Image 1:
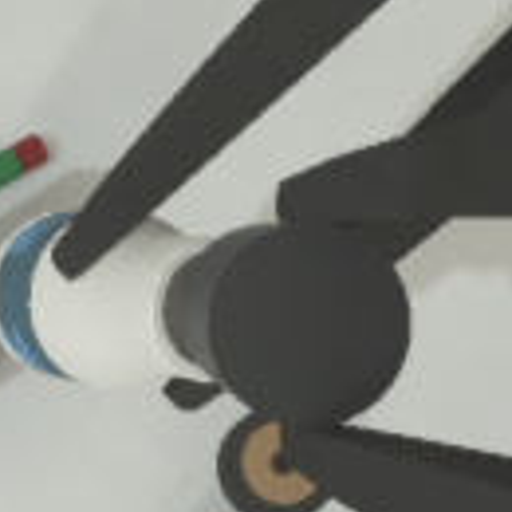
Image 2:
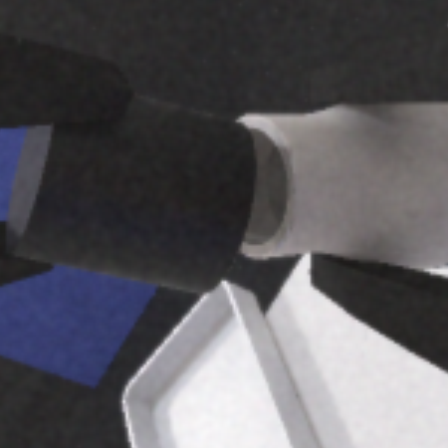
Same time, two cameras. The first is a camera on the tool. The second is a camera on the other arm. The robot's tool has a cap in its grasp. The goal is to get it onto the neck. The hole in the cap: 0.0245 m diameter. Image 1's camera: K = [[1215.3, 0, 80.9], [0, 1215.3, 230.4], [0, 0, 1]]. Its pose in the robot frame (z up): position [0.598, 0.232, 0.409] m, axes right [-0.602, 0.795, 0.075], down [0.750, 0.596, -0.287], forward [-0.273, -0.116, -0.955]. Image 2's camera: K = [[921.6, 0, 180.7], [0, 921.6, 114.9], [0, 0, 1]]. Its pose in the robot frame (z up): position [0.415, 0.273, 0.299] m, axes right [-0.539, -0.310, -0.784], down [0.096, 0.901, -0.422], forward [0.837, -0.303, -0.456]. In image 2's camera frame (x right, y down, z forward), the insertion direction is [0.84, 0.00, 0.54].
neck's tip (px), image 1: [214, 309]
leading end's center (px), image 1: [264, 310]
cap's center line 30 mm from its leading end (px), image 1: [308, 324]
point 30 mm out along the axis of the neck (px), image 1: [320, 320]
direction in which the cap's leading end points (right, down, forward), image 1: [-0.05, 0.00, 1.00]
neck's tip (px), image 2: [250, 186]
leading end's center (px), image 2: [219, 207]
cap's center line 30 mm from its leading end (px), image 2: [37, 164]
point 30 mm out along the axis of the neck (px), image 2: [90, 195]
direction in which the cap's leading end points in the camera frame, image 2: [0.93, 0.24, 0.28]
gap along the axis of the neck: 9 mm
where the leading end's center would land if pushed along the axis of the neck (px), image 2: [262, 204]
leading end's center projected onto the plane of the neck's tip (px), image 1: [236, 307]

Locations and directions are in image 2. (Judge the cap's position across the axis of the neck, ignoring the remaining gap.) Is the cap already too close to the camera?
Yes

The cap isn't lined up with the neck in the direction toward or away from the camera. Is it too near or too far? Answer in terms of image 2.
Too near

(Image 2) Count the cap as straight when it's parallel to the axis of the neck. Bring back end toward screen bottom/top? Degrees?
Toward screen bottom, 15.8°

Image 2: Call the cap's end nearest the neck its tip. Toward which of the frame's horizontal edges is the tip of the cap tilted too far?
Toward the bottom edge

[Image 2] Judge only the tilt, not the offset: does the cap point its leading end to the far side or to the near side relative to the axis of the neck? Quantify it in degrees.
near side, 14.4°

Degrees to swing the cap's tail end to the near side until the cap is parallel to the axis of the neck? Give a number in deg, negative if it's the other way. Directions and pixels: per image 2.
14.4

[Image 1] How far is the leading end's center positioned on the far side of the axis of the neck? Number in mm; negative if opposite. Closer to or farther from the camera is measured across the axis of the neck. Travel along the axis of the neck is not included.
4

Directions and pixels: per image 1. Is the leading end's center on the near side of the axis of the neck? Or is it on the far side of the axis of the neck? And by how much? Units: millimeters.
far side, 4 mm
